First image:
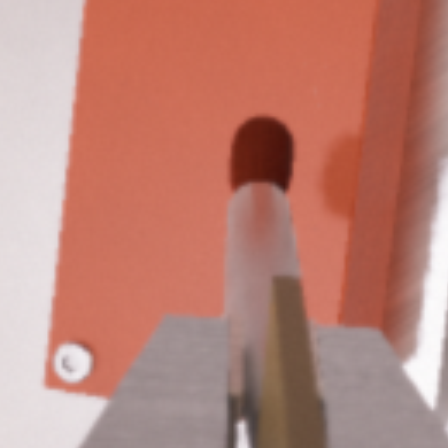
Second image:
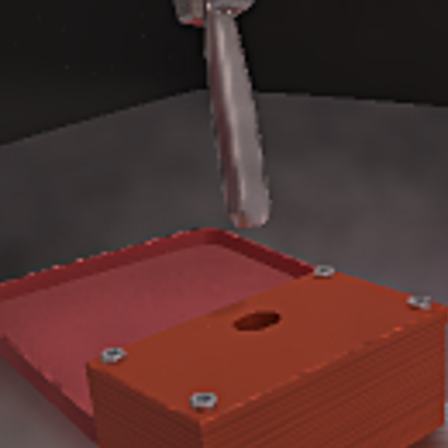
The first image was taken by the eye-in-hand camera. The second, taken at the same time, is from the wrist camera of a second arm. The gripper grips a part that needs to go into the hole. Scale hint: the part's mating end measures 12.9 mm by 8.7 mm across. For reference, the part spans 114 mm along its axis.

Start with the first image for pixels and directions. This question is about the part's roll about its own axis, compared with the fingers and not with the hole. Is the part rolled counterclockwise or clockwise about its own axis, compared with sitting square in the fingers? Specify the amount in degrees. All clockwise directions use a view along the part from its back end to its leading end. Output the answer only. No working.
0.0°

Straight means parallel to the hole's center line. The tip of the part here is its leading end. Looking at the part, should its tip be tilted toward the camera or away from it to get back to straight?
toward

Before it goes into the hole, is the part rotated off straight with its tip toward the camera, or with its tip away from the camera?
It's rotated with its tip away from the camera.

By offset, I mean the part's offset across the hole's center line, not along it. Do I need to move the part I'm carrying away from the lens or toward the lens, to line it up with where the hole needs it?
I need to move it away from the lens.

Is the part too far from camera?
No

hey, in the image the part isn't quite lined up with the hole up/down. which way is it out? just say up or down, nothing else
down

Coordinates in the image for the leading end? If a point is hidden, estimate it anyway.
[257, 220]

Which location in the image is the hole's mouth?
[261, 161]

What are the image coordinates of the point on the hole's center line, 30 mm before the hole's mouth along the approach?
[202, 172]

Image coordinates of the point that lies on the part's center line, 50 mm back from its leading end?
[265, 342]

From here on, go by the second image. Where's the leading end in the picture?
[251, 226]

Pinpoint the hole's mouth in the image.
[256, 321]

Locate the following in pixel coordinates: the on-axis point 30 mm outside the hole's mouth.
[249, 215]

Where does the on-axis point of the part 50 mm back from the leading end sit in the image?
[223, 47]

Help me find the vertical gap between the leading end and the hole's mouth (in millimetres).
23.9 mm

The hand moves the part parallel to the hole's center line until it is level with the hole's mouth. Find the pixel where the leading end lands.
[257, 308]

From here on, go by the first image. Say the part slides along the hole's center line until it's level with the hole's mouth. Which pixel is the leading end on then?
[299, 206]
